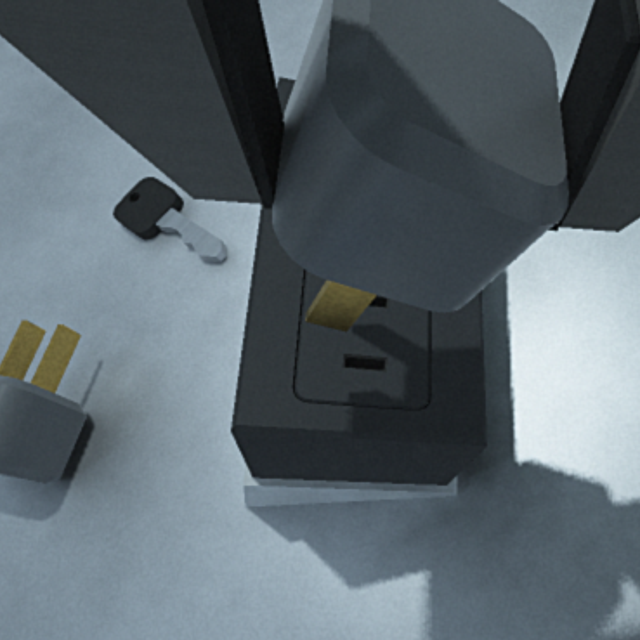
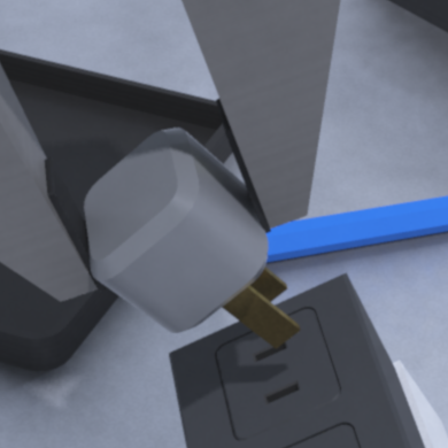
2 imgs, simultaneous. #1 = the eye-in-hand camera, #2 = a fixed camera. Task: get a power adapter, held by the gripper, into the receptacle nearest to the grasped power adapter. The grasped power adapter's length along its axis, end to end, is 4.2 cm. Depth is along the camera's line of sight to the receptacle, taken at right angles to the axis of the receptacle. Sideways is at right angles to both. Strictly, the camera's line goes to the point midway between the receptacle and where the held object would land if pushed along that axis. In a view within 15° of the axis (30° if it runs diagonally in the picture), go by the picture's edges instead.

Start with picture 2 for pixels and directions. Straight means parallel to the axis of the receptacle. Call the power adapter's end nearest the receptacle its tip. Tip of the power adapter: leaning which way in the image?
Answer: Right
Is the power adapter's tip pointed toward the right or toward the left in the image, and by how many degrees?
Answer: Toward the right, 17°
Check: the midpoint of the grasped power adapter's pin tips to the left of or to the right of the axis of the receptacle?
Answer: Right
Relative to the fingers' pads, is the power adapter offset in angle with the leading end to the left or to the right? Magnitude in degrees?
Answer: 24 deg right
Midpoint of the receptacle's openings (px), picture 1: [366, 330]
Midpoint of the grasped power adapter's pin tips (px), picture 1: [328, 287]
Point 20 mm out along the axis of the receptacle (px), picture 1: [378, 264]
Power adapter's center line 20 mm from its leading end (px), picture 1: [380, 208]
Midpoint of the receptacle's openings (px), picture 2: [275, 371]
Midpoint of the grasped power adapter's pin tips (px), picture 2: [282, 316]
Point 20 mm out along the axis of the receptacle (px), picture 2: [235, 305]
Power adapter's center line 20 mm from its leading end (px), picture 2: [213, 262]
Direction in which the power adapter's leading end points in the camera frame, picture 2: [0.59, 0.46, 0.66]
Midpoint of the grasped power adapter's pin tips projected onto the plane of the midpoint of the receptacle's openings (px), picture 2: [306, 357]
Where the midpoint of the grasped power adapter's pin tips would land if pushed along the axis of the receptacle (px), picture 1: [327, 326]
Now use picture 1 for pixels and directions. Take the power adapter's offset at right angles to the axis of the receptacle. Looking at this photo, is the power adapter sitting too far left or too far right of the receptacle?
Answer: It's sitting too far left.
